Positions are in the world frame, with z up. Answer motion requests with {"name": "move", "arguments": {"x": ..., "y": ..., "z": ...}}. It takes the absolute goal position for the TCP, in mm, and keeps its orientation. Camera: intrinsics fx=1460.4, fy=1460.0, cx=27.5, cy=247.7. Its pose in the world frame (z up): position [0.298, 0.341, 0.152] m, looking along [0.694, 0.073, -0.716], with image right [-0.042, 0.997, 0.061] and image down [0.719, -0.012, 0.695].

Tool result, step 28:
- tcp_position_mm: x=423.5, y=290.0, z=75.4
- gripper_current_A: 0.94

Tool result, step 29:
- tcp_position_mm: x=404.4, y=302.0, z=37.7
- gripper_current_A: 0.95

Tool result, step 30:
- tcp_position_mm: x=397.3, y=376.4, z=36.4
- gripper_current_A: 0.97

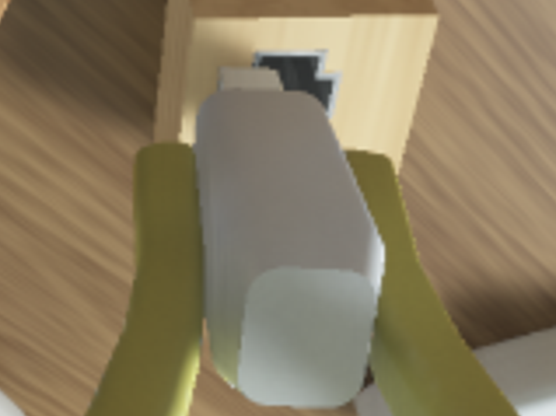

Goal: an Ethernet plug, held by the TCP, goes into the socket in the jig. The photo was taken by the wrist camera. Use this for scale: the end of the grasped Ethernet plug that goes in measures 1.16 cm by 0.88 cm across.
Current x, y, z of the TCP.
x=397.3, y=376.4, z=36.4
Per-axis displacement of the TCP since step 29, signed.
x=-7.1, y=74.4, z=-1.3
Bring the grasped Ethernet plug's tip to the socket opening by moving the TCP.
{"name": "move", "arguments": {"x": 396.4, "y": 381.5, "z": 34.3}}
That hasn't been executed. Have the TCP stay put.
{"name": "move", "arguments": {"x": 397.3, "y": 376.4, "z": 36.4}}
